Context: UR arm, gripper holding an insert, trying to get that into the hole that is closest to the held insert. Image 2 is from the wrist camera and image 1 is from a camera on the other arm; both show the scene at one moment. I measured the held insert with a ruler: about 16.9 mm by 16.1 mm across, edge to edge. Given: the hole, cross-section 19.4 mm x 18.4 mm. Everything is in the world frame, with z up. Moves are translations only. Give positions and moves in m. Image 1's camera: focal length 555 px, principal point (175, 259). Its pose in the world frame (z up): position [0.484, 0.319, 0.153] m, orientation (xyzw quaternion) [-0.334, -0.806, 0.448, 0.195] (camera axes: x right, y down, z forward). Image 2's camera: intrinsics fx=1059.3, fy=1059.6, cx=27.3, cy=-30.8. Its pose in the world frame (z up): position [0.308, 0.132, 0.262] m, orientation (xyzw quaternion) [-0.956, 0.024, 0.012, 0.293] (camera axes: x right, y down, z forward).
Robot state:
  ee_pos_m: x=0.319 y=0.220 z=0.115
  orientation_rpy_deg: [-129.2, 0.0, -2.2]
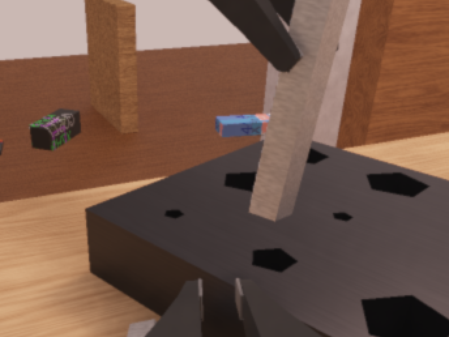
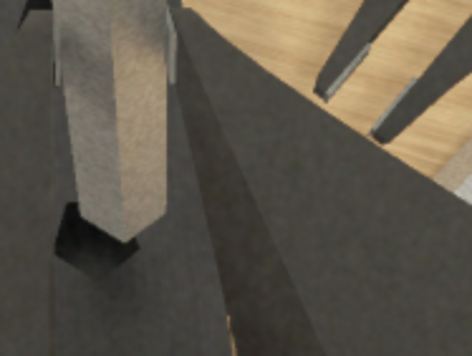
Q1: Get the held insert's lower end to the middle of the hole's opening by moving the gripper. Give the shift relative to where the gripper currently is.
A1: x=-0.005 y=0.001 z=-0.024
